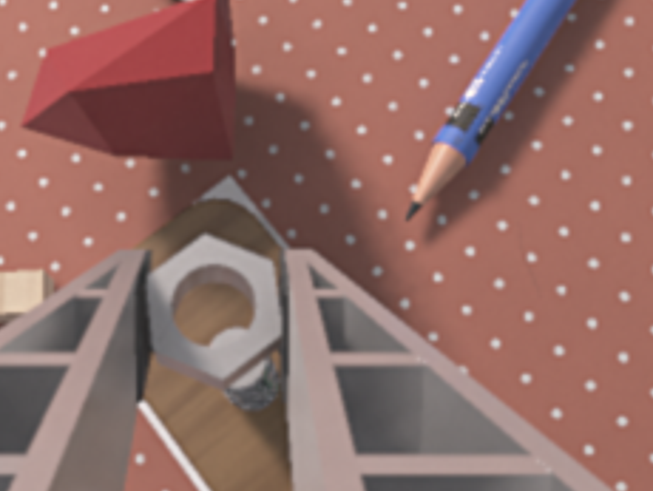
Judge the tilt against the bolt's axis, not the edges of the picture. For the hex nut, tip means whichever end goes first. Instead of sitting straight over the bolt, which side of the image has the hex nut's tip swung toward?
Left
